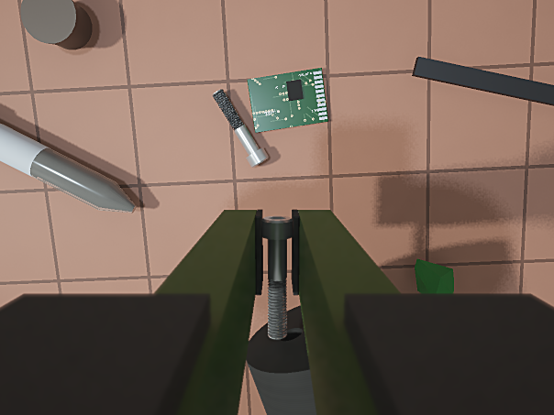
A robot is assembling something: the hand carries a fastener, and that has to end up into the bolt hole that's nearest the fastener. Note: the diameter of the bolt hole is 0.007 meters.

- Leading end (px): (277, 335)
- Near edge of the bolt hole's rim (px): (292, 338)
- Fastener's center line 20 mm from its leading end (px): (277, 273)
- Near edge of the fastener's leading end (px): (278, 339)
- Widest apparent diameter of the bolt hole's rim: 22 px
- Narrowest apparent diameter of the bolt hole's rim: 9 px
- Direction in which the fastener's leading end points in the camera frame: [0.00, 0.99, 0.17]
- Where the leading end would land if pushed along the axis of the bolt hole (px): (279, 341)
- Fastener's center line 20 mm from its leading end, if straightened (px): (255, 276)
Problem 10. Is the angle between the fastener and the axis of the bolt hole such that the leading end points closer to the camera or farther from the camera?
Farther
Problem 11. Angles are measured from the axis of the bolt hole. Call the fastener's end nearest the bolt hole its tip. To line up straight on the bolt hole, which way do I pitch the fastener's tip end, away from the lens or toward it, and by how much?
Toward the lens, 3°
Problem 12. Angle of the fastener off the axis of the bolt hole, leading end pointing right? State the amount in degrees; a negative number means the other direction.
-19
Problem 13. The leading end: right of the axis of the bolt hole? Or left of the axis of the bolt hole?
Left
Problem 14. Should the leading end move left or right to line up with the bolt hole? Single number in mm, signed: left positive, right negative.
-4
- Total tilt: 19°
